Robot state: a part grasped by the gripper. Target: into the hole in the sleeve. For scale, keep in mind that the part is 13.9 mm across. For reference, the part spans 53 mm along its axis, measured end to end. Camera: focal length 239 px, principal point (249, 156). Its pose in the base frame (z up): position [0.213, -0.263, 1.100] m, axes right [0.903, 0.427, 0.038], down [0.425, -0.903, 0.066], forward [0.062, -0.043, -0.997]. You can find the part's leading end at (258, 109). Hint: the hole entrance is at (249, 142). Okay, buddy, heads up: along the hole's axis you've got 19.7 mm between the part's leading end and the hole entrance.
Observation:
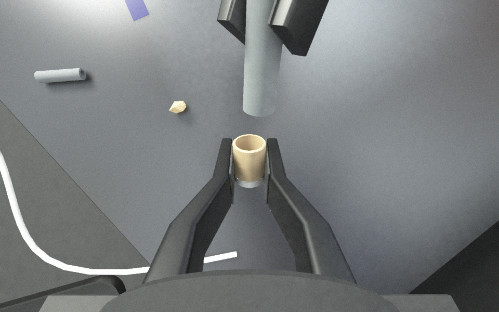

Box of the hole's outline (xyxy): [235, 135, 263, 150]
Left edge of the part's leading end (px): (242, 108)
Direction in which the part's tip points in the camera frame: [-0.05, 0.78, 0.62]
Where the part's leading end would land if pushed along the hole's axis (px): (257, 146)
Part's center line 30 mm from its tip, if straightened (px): (259, 33)
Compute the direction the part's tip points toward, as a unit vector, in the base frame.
[0.33, -0.76, -0.57]
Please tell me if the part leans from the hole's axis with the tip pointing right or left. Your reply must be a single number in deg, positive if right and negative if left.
-3
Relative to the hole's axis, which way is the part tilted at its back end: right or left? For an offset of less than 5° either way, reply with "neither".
neither
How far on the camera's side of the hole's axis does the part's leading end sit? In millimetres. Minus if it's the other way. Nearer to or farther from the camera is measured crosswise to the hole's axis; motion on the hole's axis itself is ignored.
3.1
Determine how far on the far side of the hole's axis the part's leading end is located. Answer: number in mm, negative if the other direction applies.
-3.1
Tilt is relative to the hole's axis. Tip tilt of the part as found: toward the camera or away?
As found, the tip is tilted 2° away from the camera.
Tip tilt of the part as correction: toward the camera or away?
As correction, the tip should be tilted 2° toward the camera.
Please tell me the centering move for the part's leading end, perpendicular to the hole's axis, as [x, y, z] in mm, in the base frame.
[-4.5, -0.2, -2.9]
